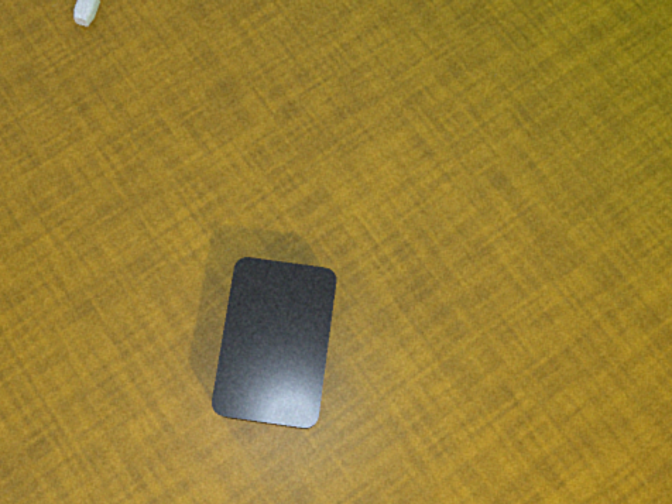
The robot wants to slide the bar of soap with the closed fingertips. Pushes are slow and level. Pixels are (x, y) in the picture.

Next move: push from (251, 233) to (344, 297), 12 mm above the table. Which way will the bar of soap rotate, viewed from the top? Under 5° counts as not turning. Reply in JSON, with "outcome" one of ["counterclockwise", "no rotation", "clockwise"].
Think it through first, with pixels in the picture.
In the picture, it goes mostly right.
The center of mass is at (276, 344).
The push's line passes above the center of mass.
Pushing right, above the center of mass, turns it clockwise.
Answer: {"outcome": "clockwise"}
